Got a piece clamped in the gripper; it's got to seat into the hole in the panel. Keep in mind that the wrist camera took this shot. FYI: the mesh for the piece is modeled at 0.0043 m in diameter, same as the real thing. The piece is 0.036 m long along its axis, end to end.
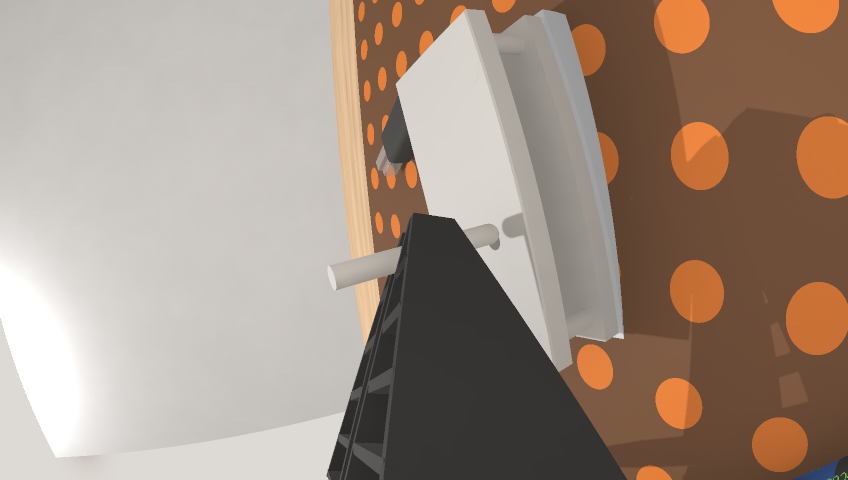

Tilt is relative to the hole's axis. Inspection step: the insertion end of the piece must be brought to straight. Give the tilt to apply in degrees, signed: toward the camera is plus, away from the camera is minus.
3.5°
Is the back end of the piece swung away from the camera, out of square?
No
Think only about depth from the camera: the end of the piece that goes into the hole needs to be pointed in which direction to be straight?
Toward the camera
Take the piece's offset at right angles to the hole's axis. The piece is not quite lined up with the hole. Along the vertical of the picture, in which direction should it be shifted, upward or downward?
Downward
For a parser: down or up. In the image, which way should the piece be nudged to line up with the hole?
down
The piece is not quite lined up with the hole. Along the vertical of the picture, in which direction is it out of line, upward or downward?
Upward
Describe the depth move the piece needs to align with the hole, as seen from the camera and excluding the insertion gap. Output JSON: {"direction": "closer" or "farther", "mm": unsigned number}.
{"direction": "farther", "mm": 4}
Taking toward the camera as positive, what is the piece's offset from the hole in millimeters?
4 mm
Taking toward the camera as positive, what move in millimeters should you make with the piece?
-4 mm
